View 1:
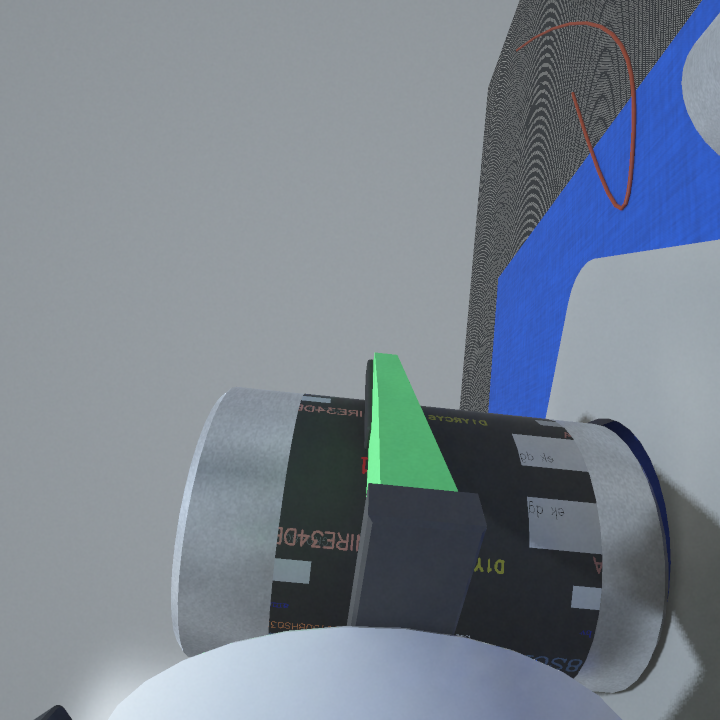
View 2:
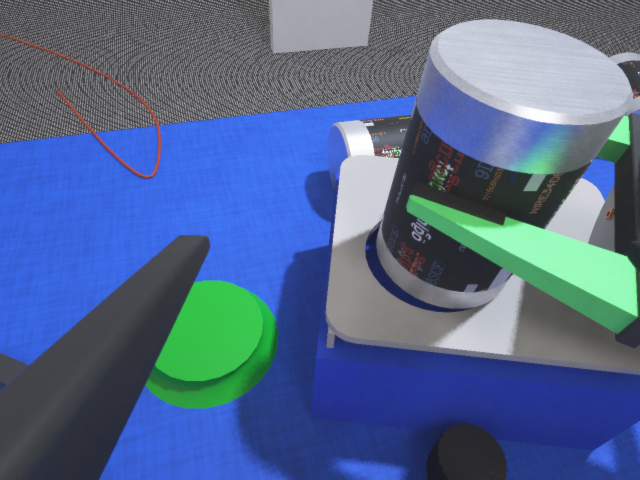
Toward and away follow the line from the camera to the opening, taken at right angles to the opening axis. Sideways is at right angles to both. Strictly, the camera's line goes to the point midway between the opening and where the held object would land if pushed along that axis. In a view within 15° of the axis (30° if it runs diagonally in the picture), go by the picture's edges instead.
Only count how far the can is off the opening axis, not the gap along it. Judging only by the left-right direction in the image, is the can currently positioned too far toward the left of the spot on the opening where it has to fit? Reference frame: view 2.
No
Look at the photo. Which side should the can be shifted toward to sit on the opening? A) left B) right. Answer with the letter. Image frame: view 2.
A
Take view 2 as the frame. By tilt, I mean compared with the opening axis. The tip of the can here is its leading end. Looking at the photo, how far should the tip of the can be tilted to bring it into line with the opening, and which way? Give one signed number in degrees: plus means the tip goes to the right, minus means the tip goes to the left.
3°
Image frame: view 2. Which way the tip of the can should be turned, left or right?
It should be turned to the right.
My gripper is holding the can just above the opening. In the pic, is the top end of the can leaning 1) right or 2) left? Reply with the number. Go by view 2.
1
